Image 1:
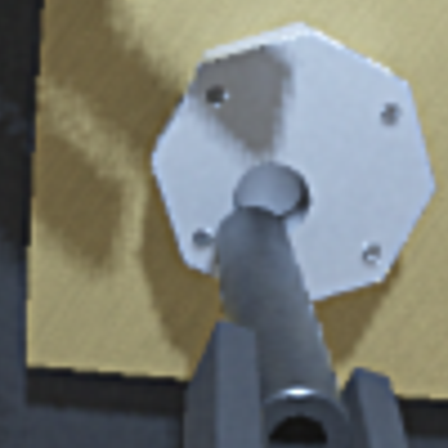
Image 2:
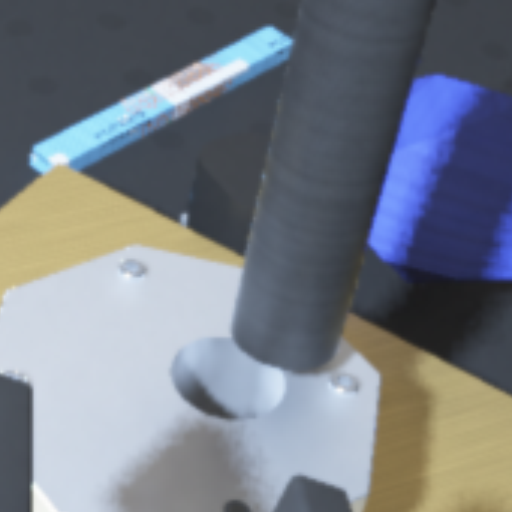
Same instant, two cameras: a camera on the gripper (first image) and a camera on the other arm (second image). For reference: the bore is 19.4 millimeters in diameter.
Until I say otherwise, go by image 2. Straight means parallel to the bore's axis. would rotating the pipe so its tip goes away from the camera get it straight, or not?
yes

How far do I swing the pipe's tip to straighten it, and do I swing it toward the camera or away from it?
5°, away from the camera

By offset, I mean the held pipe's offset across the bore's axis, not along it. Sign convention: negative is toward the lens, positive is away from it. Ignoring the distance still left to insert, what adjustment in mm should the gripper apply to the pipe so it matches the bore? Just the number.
-7.6

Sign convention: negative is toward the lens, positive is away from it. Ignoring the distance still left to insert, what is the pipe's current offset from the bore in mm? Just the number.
7.6

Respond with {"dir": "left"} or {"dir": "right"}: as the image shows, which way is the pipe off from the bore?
{"dir": "right"}

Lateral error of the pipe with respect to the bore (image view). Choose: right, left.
Right
